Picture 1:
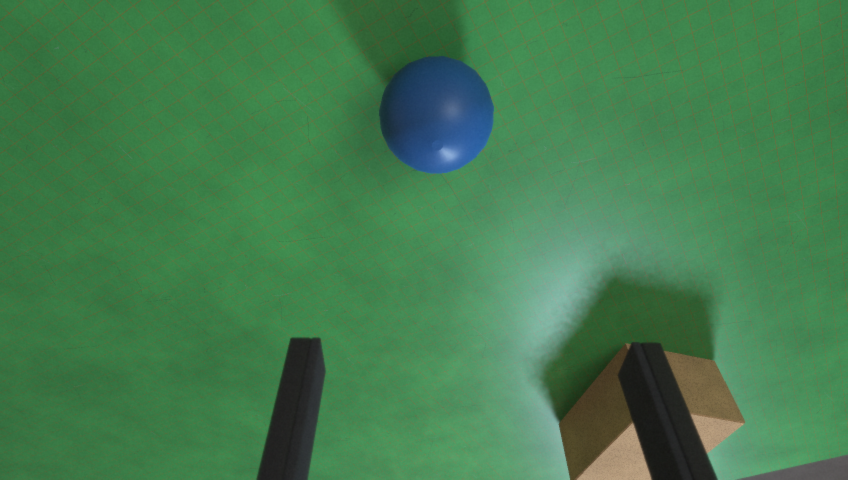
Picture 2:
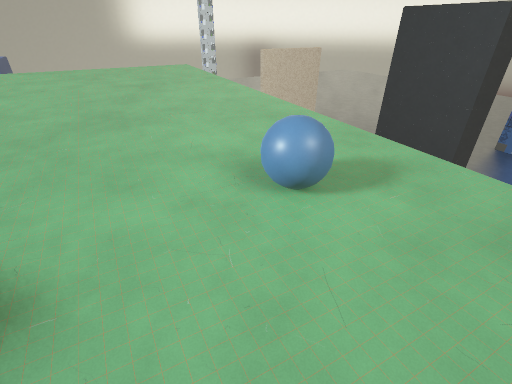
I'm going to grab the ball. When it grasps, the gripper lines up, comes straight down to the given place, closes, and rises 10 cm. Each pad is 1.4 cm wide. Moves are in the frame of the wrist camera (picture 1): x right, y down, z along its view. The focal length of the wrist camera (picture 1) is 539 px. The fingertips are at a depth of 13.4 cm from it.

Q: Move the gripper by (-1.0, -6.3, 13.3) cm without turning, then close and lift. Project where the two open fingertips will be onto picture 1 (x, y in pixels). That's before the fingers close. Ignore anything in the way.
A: (353, 169) and (504, 172)

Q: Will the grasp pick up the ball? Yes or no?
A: No
